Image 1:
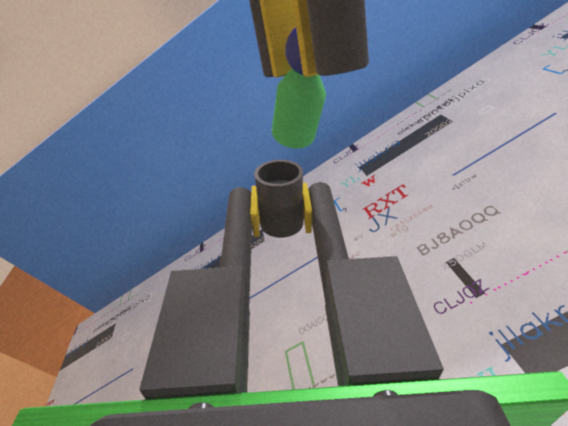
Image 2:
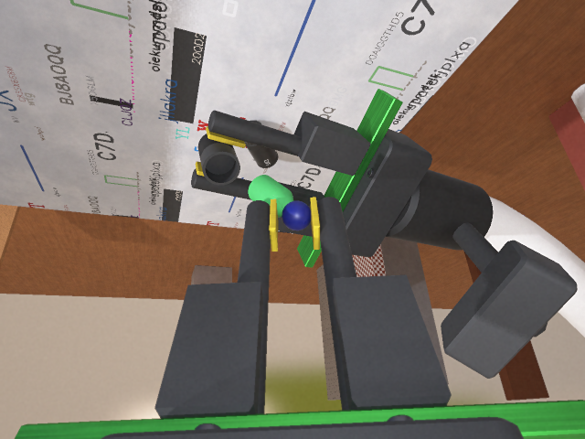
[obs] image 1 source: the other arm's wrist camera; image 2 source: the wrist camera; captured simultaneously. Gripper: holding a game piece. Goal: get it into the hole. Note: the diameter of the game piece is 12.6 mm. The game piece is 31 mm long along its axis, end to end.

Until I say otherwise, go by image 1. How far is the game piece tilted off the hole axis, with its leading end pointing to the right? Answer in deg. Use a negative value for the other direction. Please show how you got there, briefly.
Leading end at (293, 134)
10 mm back along its center line: (298, 105)
If it were straight, that would be at (292, 99)
The difference has a component of 6.1 px to the right
At about 3.75 px/mm, that's 6.1 / 3.75 = 1.6 mm
Its rear end leans asin(1.6 / 10) = 9° that way, so its leading end points to the left
So: -9
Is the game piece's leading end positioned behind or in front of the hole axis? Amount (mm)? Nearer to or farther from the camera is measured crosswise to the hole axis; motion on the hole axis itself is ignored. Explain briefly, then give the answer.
Image 1: leading end at (293, 134), hole at (278, 172)
Image 2: leading end at (260, 188), hole at (221, 168)
Let g be the gap along the axis, d the offset away from image 1's camera, and s the offset to the right in image 1
s ≈ 5.2 mm
In image 1 it looks 10.6 mm out along the axis: 0.84 g + 0.53 d - 0.01 s = 10.6
In image 2 it looks 13.3 mm across the axis (right is positive): -0.84 d + 0.54 s = 13.3
Solving: g = 20.6 mm, d = -12.5 mm
So: In front, 12.5 mm
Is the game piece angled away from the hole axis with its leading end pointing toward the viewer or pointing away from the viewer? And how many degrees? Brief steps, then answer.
If it were straight, the game piece would be seen about 64° from end-on
It's seen about 48° from end-on
Its rear end leans 64 - 48 = 16° toward the viewer, so its leading end points away from the viewer
So: Away, 16 degrees
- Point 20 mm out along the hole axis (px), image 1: (275, 118)
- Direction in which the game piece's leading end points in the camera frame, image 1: [-0.13, 0.56, 0.82]
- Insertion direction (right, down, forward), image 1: [0.05, 0.78, 0.63]
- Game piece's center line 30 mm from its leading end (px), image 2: (303, 221)
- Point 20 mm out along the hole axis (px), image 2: (228, 191)
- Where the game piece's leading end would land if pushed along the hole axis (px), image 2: (250, 166)
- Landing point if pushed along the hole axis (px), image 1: (295, 192)
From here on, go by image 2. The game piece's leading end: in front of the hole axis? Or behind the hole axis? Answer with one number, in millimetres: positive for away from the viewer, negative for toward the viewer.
3.5
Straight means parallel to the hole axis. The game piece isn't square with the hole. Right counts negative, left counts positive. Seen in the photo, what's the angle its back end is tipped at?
-19°
